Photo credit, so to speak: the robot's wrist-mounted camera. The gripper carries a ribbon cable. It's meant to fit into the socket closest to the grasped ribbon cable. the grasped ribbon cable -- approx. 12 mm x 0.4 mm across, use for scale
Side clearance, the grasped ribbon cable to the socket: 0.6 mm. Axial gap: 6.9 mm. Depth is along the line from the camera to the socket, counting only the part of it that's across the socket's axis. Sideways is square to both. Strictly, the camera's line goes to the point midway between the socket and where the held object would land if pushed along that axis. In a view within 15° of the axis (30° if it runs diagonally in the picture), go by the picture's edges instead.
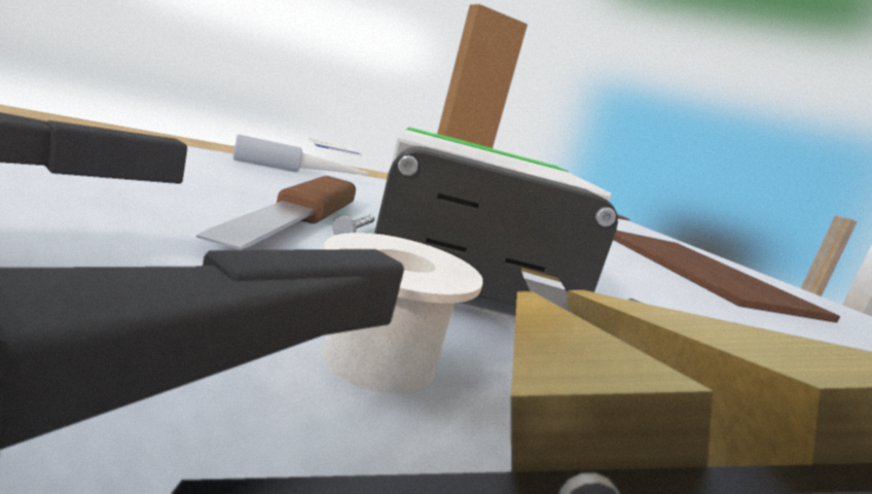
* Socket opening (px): (525, 265)

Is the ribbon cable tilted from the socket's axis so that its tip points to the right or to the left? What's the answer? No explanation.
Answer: Right
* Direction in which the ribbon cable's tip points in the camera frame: [0.03, -0.26, 0.96]
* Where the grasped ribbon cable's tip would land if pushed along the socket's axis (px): (535, 266)
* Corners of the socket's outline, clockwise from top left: (506, 258), (545, 268), (544, 272), (505, 262)

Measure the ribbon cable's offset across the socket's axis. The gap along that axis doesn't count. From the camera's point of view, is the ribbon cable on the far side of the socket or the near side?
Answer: The far side

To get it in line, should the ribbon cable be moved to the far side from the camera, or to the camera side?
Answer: To the camera side, 2.0 mm.

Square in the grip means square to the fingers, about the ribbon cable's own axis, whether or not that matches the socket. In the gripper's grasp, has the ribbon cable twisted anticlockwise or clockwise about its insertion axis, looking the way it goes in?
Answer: Clockwise

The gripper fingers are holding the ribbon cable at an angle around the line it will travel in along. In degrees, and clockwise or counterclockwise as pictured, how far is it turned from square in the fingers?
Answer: 18 degrees, clockwise
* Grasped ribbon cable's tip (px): (539, 273)
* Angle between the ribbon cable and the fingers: 6 degrees

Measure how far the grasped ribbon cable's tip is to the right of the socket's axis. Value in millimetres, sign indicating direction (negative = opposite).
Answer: 2.4

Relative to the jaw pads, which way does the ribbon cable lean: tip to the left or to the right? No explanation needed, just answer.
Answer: Right
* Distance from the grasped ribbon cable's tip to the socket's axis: 3.1 mm
